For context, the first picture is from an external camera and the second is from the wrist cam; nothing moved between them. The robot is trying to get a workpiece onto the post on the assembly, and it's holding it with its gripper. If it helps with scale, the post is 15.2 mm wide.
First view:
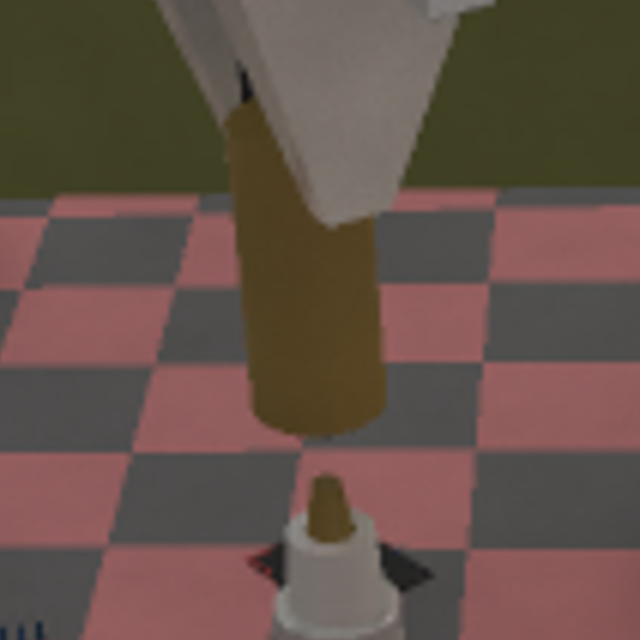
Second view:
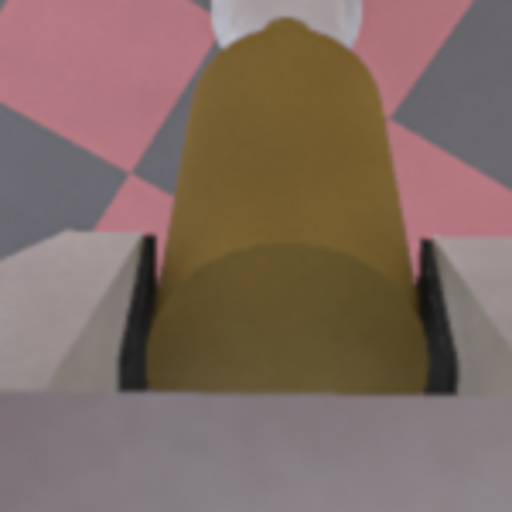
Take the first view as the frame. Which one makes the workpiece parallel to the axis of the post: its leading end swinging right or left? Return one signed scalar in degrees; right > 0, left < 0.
0
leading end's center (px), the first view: (319, 402)
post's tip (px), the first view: (326, 482)
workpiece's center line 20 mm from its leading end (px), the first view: (309, 285)
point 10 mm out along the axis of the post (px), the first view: (321, 425)
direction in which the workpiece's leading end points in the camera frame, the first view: [0.12, 0.91, 0.39]
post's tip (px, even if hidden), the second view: (286, 71)
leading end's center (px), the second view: (286, 117)
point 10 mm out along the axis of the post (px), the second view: (286, 103)
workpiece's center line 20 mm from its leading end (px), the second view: (286, 201)
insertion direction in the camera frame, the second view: [0.00, -0.41, 0.91]
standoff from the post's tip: 1.40 cm
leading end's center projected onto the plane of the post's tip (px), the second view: (286, 71)
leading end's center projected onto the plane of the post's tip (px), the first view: (326, 482)
